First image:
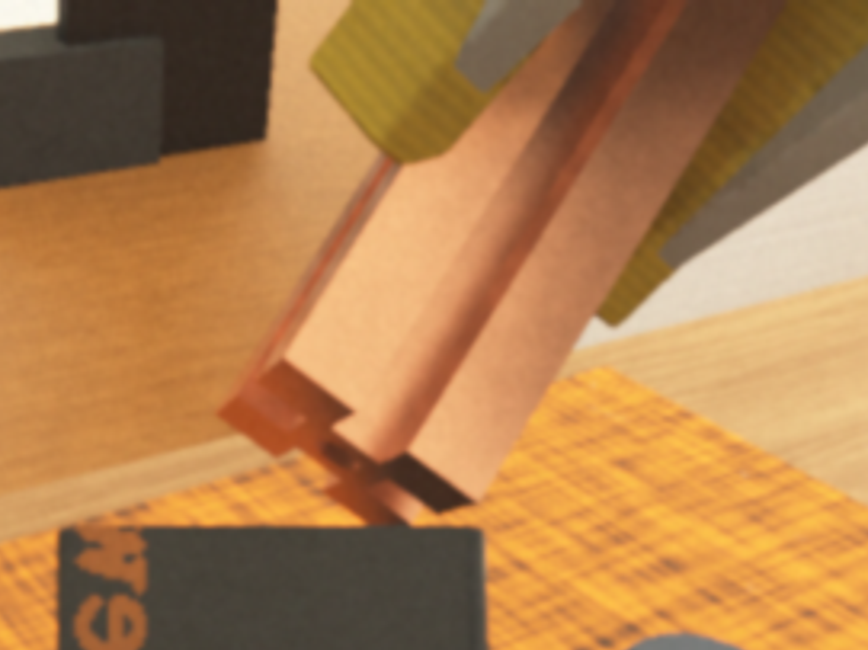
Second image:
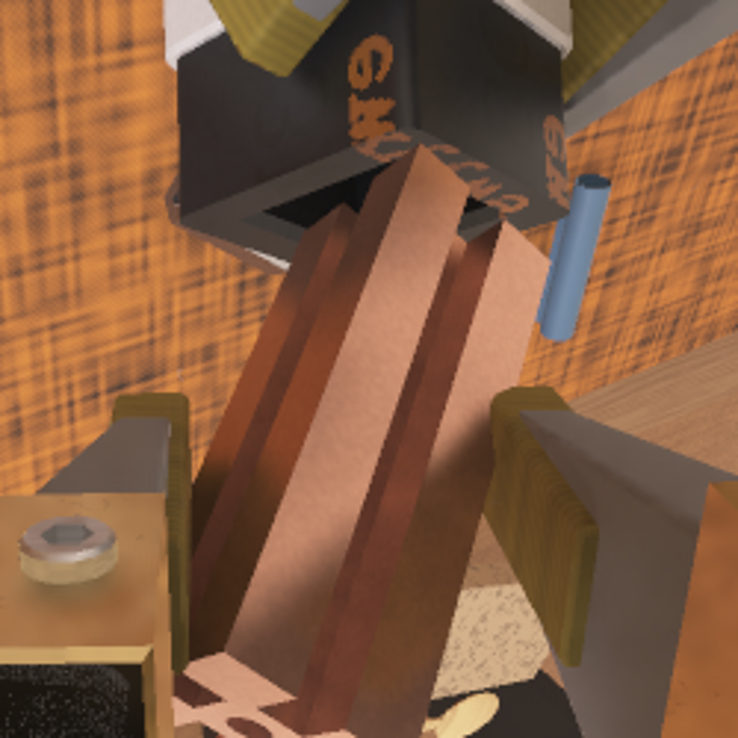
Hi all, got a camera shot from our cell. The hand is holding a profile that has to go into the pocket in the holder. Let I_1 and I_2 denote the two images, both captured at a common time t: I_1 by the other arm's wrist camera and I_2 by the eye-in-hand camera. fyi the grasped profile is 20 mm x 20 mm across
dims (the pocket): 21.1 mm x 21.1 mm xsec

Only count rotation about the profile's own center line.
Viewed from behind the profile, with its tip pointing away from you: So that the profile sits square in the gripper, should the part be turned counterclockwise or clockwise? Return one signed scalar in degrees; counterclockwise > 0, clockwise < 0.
35
